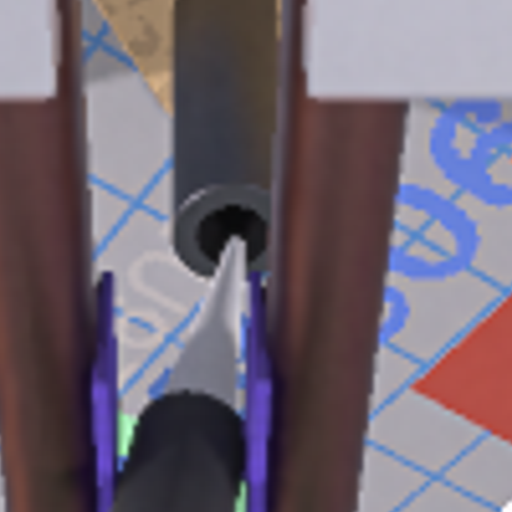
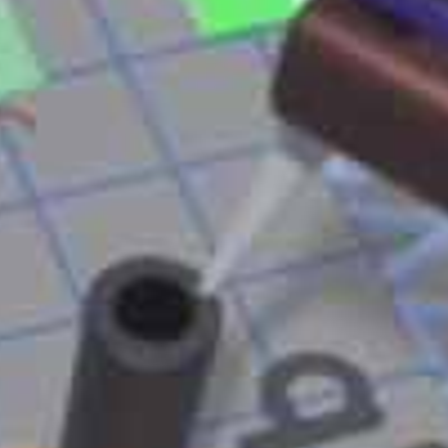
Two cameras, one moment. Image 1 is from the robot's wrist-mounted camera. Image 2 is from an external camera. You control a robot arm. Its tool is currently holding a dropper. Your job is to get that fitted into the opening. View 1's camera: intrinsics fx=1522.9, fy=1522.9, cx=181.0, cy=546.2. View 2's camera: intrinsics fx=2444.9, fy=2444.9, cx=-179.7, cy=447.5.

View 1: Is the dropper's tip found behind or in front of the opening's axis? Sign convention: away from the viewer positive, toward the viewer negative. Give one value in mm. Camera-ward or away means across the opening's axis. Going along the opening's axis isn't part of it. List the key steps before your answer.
View 1: tip at (236, 244), opening at (232, 236)
View 2: tip at (206, 288), opening at (154, 309)
Let g be the gap along the axis, d the offset away from view 1's camera, and s the offset to the right in view 1
s ≈ 0.4 mm
In view 1 it looks 1.0 mm out along the axis: 0.61 g + 0.79 d = 1.0
In view 2 it looks 5.1 mm across the axis (right is positive): -0.93 d - 0.36 s = 5.1
Solving: g = 8.9 mm, d = -5.6 mm
Answer: -5.6

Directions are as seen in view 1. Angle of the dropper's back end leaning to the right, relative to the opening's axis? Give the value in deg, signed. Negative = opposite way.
-7

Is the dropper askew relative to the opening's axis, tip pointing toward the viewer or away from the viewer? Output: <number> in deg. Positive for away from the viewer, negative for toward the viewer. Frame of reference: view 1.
+12
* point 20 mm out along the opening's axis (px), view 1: (236, 338)
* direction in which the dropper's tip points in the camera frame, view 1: [0.13, -0.61, 0.78]
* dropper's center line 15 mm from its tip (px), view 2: (259, 208)
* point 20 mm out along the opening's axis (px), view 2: (178, 200)
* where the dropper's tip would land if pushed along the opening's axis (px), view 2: (195, 335)
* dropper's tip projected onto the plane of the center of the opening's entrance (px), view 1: (234, 200)
